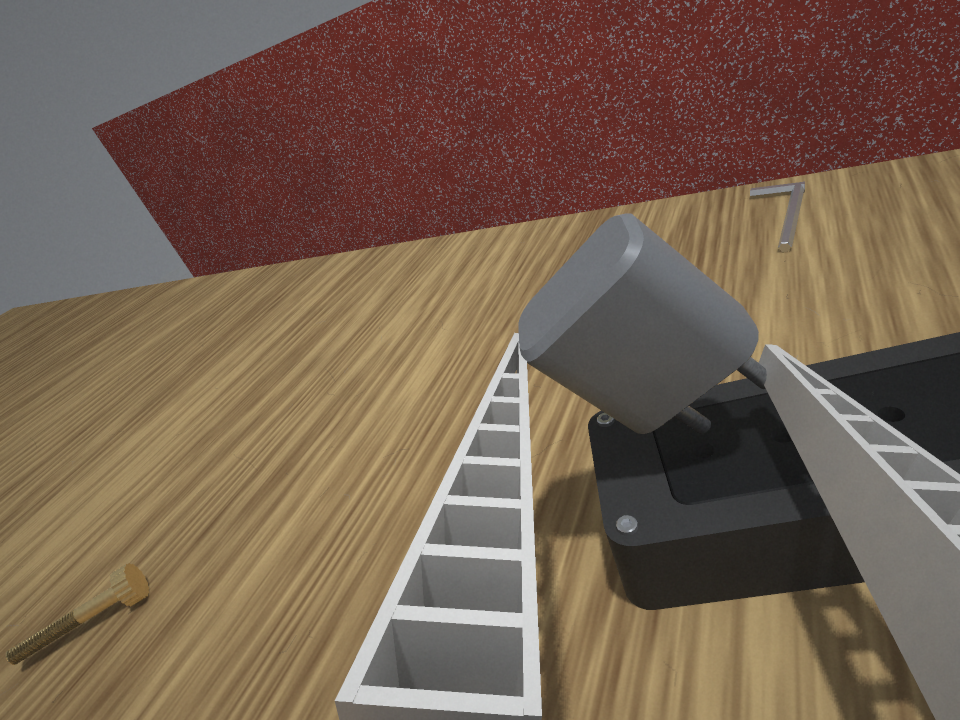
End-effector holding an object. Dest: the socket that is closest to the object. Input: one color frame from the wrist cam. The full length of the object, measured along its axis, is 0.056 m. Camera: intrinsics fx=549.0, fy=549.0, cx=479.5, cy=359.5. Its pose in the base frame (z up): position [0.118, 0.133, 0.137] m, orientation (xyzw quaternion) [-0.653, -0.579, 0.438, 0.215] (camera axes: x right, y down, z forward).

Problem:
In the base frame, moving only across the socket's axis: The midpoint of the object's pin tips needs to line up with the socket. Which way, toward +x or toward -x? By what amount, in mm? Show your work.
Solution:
Move to the right ≈ 0.7 mm, along [0.24, 0.97, 0.00]
Move away from the viewer ≈ -4.1 mm, along [-0.97, 0.24, 0.00]
x: 0.7 × 0.24 + -4.1 × -0.97 = 4.1 mm
So: 4.1 mm +x
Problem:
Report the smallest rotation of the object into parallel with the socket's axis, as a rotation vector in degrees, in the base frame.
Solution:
[-34, -3, 0]
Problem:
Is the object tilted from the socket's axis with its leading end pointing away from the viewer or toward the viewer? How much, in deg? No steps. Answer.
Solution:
12° away
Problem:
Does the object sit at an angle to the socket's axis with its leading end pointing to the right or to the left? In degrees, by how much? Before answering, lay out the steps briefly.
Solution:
Leading end at x=735, y=405
50 mm back along its center line: x=589, y=299
If it were straight, that would be at x=715, y=221
The difference has a component of 133.0 px to the left
At about 4.97 px/mm, that's 133.0 / 4.97 = 26.8 mm
Its back end leans asin(26.8 / 50) = 32° that way, so its leading end points to the right
So: 32° right
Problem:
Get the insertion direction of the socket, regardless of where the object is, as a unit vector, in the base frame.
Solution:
[0.00, 0.00, -1.00]
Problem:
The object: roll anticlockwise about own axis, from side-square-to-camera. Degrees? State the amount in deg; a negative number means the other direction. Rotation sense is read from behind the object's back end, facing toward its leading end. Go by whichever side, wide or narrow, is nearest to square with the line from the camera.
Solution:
-19
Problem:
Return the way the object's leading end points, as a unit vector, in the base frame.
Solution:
[-0.05, 0.56, -0.83]
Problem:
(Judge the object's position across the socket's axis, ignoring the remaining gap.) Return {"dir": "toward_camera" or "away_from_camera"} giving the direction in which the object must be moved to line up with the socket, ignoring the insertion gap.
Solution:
{"dir": "toward_camera"}
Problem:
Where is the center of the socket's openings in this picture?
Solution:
x=742, y=442
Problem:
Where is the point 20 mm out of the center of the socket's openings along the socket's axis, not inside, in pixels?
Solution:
x=736, y=381
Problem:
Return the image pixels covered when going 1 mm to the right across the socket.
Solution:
4.4
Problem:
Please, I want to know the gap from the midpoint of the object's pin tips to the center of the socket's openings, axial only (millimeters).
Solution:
9.0
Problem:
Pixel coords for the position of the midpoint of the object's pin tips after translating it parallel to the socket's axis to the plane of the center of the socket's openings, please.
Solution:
x=738, y=431
